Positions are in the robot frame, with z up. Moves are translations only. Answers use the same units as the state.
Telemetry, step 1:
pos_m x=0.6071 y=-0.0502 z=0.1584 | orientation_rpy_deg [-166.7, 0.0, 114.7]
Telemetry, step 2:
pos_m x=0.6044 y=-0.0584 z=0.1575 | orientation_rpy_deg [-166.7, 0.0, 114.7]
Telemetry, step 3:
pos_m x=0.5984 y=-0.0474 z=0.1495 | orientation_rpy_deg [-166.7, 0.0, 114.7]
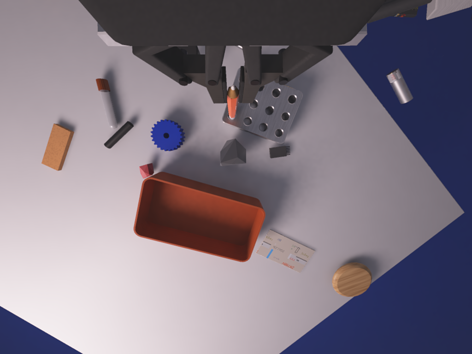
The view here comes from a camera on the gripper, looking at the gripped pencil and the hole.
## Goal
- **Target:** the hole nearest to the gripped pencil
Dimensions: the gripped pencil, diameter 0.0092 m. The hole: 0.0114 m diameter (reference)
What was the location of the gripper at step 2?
x=0.6044 y=-0.0584 z=0.1575
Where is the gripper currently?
x=0.5984 y=-0.0474 z=0.1495
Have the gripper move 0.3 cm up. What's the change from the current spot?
x=0.0000 y=0.0000 z=0.0030
